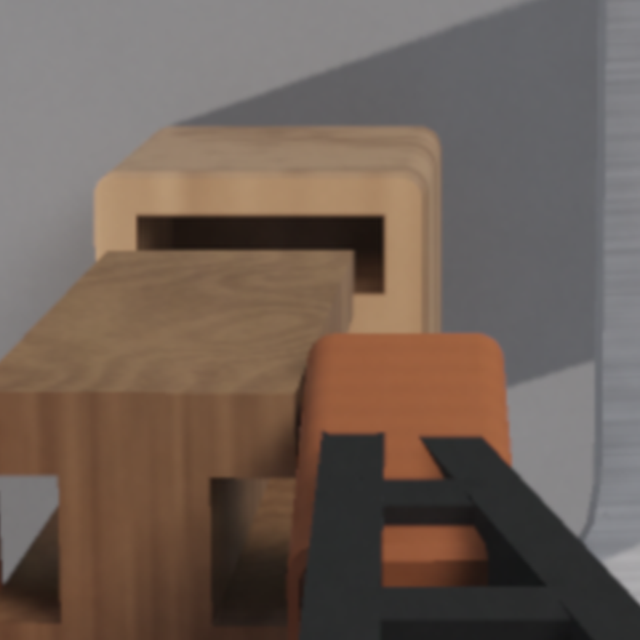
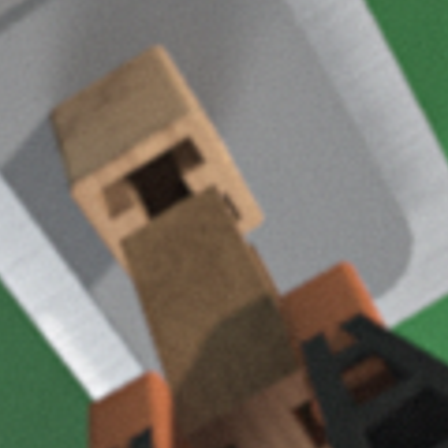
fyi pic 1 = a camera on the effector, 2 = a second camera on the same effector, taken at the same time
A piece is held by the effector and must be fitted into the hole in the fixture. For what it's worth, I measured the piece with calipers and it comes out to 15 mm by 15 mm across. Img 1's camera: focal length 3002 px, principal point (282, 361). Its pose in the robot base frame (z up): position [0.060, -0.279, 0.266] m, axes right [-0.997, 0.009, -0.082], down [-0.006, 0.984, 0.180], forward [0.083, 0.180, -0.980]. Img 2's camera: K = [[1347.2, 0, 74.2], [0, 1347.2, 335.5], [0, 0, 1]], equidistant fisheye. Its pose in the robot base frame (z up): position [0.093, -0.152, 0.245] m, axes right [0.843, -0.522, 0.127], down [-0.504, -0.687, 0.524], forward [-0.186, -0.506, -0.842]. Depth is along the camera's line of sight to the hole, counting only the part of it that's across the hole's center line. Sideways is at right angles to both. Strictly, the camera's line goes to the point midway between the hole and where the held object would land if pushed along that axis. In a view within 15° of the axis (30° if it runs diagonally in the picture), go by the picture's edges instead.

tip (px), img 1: (231, 372)
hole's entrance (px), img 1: (261, 337)
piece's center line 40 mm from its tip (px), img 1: (148, 525)
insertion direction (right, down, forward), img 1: [0.08, -0.18, 0.98]
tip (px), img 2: (193, 251)
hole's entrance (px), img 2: (168, 206)
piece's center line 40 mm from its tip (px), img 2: (264, 420)
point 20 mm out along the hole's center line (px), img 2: (196, 272)
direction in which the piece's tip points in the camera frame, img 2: [-0.13, -0.52, 0.84]
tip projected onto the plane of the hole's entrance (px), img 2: (173, 205)
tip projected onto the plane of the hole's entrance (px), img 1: (252, 332)

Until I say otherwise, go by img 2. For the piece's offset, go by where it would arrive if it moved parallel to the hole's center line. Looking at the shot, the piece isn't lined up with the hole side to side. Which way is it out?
Right

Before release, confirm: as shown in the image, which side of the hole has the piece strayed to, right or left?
Right

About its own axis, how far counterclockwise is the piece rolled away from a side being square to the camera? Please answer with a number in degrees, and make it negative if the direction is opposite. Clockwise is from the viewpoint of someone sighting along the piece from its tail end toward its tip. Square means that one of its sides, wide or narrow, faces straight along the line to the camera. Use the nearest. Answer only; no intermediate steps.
8.9

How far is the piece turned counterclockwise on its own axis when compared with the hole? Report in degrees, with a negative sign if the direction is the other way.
0.0

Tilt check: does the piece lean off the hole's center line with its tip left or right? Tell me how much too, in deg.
0.0°
